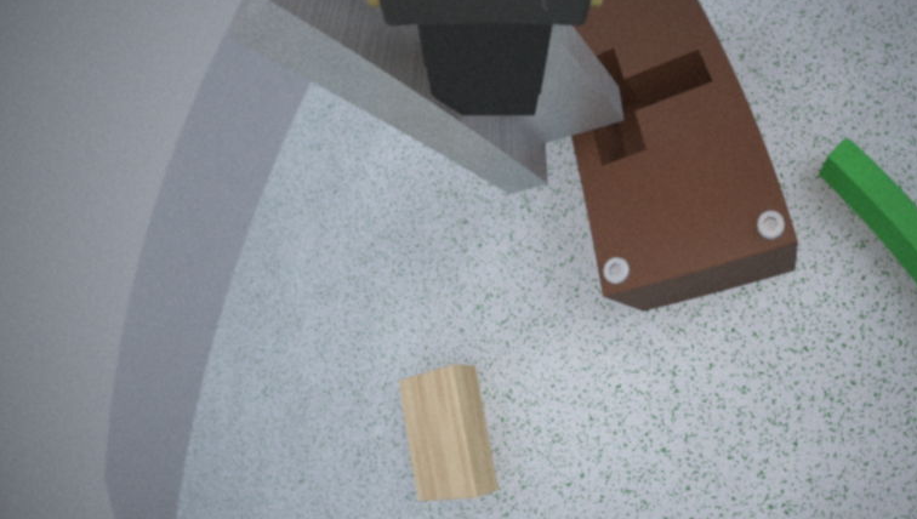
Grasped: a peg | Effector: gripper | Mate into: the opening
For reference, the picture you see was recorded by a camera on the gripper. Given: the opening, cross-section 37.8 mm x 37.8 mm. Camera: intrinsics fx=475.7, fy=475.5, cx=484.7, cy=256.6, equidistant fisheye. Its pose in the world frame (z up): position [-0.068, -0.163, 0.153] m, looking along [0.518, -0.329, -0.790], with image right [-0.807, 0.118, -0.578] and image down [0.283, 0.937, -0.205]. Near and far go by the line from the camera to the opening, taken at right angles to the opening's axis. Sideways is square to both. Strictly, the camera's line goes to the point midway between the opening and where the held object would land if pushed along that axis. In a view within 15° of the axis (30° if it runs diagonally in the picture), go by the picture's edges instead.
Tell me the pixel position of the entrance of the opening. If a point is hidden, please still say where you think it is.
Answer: (645, 88)

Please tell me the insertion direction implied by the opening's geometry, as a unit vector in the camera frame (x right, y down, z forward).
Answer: [0.58, 0.20, 0.79]

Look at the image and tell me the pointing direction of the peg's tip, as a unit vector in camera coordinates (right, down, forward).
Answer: [0.58, 0.22, 0.78]

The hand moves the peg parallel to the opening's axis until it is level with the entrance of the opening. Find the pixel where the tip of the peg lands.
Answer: (571, 131)

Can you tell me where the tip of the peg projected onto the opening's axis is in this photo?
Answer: (639, 78)

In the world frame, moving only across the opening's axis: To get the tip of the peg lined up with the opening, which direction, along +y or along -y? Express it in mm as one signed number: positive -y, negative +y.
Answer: 3.8

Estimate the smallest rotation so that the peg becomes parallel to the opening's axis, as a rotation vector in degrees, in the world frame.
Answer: [-1, 0, 0]

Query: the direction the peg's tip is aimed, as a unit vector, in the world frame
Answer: [0.00, 0.02, -1.00]

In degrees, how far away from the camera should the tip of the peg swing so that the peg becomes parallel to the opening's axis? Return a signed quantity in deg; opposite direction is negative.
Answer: 1

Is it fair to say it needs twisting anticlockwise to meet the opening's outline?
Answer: Yes

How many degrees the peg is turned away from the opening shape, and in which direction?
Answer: 6° clockwise
